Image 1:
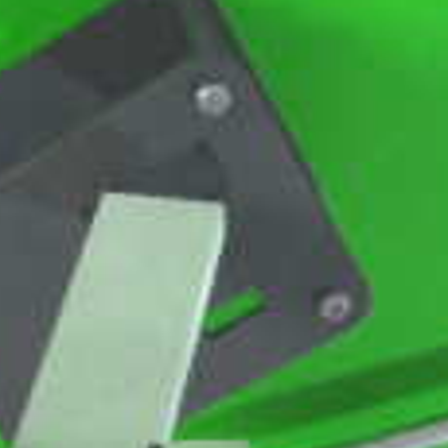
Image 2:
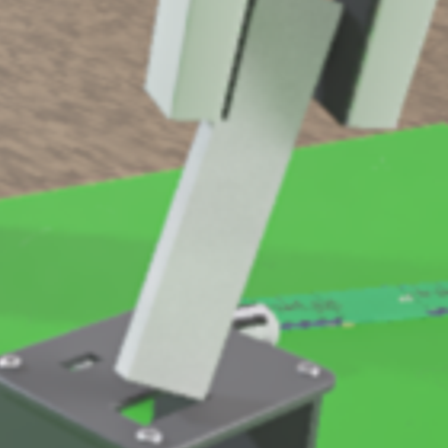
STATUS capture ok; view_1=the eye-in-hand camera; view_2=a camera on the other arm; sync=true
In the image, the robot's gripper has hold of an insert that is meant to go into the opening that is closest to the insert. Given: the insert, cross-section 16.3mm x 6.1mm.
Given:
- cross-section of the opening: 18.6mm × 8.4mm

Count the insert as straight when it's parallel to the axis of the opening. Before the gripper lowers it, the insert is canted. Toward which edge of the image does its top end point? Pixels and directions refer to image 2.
Right

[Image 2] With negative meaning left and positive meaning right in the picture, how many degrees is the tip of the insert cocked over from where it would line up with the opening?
-13°

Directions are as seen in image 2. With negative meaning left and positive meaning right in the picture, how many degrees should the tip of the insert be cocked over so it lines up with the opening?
13°

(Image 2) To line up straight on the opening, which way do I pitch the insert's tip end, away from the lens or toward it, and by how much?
Away from the lens, 16°

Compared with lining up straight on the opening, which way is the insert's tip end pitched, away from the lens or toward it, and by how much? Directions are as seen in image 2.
Toward the lens, 16°
